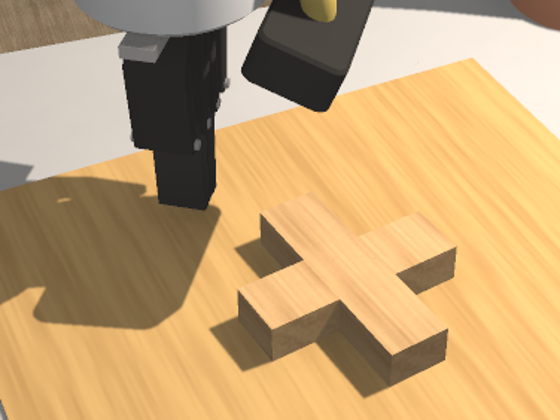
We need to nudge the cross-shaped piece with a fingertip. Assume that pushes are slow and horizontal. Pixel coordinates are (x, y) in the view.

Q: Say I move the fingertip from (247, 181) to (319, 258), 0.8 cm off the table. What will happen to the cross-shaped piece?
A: It slides along with almost no turn.
